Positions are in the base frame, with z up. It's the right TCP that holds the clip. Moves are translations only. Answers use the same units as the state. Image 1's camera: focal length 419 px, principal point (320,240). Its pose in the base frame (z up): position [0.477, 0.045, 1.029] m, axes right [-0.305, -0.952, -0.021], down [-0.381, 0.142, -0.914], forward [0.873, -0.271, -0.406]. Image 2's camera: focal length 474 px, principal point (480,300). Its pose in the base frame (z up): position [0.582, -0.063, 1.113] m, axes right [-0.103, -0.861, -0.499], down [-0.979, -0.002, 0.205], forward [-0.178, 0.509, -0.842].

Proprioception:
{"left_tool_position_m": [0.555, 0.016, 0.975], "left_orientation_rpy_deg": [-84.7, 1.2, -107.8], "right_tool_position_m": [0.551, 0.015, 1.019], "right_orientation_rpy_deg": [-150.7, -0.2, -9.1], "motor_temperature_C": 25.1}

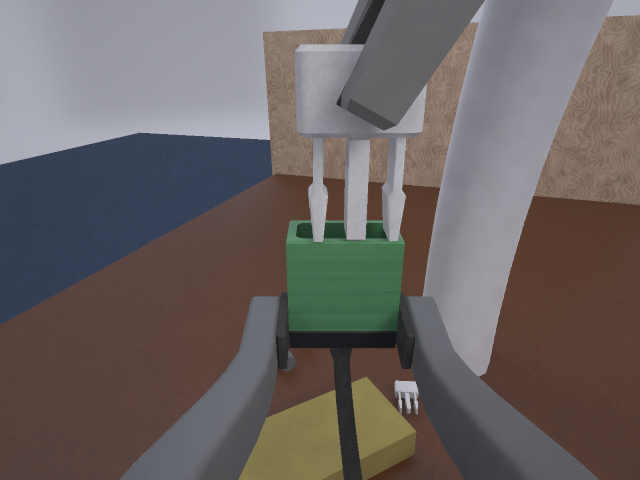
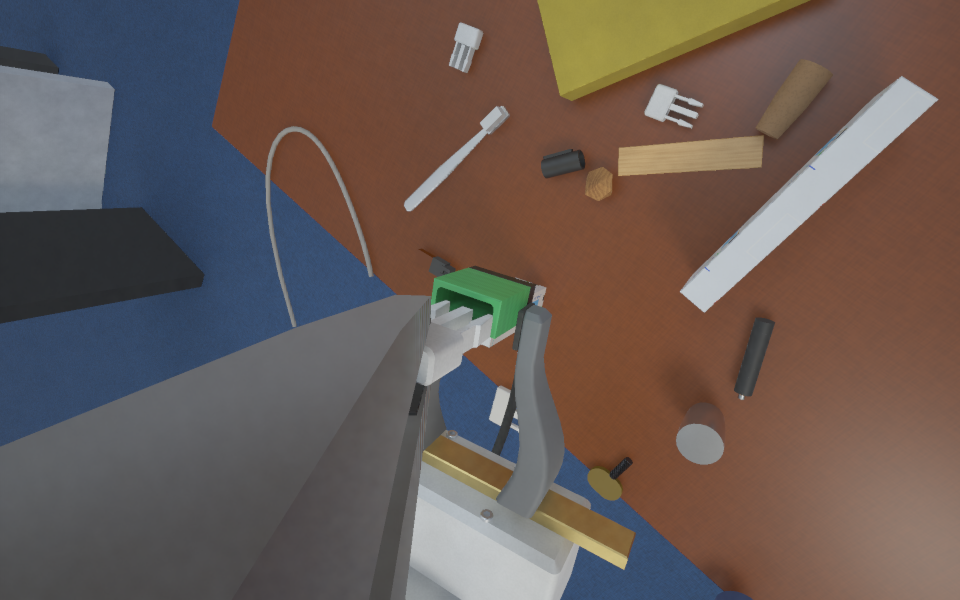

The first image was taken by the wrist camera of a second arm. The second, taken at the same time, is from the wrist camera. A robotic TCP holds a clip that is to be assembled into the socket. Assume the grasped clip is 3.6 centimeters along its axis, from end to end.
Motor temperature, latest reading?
25.1 C
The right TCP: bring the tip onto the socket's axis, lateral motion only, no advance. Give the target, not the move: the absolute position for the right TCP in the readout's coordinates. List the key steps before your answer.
Now at [0.551, 0.015, 1.019]
Move by [0.003, 0.001, 0.000]
x: 0.551 + 0.003 = 0.554
y: 0.015 + 0.001 = 0.016
z: 1.019 + 0.000 = 1.019
Answer: [0.554, 0.016, 1.019]
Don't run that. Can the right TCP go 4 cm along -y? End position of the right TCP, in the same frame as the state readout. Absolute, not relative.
[0.551, -0.025, 1.019]
